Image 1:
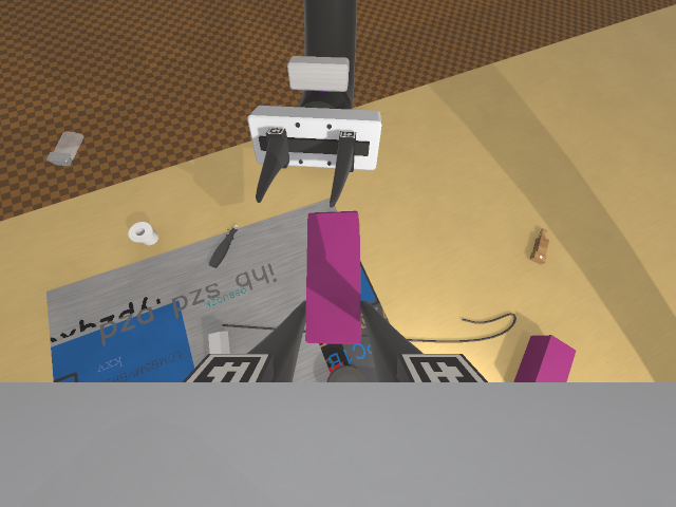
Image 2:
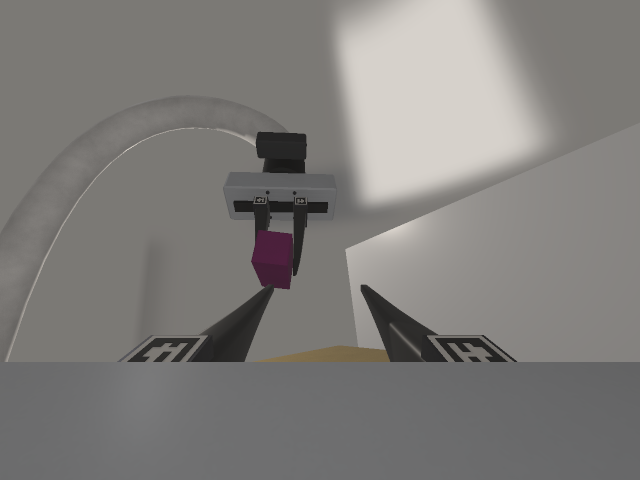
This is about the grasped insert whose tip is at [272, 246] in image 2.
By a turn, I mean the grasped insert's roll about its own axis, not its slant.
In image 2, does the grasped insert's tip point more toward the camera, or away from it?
Toward
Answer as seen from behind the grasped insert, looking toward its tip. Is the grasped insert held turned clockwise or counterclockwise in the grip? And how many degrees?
Counterclockwise, 7 deg
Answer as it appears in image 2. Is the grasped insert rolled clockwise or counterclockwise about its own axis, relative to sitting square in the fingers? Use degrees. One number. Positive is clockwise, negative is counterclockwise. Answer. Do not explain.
7
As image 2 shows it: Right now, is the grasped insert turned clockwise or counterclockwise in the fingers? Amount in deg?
Clockwise, 7 deg
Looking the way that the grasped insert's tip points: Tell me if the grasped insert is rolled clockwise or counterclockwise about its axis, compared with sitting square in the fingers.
Counterclockwise
